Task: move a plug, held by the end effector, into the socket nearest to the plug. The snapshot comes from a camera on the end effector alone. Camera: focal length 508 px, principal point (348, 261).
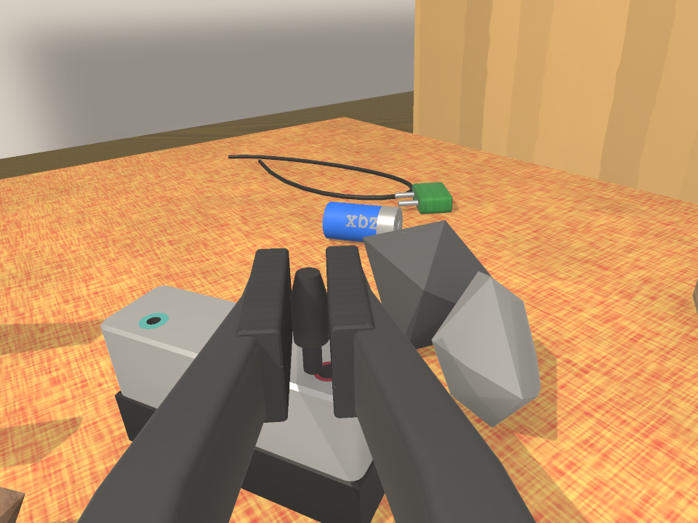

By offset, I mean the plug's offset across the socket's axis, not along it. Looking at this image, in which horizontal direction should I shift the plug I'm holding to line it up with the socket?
To the right.
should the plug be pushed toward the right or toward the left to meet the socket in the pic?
toward the right
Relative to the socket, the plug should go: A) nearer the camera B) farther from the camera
A
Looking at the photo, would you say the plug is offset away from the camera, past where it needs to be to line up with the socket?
Yes
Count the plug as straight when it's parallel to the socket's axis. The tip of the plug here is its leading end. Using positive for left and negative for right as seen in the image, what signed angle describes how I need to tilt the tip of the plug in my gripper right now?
-2°
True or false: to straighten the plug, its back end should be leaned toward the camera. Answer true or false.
true
